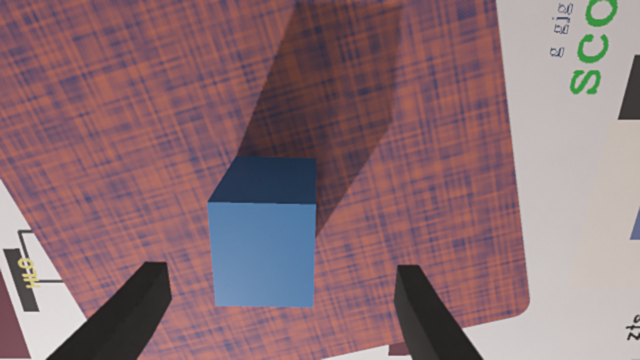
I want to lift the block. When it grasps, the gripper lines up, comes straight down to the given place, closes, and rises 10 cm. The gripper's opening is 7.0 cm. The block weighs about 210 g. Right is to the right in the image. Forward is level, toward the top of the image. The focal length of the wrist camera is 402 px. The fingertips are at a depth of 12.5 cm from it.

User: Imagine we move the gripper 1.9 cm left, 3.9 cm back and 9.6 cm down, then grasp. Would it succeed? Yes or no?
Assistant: Yes

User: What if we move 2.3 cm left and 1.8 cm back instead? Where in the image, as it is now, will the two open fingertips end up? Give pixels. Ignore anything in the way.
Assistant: [107, 327] and [322, 330]

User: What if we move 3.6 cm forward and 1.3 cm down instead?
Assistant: [168, 158] and [394, 161]

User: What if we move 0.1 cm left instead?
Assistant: [166, 281] and [391, 284]

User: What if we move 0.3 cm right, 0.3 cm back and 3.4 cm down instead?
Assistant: [209, 236] and [387, 238]

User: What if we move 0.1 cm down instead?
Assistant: [171, 278] and [394, 281]

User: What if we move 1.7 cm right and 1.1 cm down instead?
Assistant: [232, 262] and [441, 265]

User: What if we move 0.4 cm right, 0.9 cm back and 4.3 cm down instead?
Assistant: [217, 238] and [385, 240]
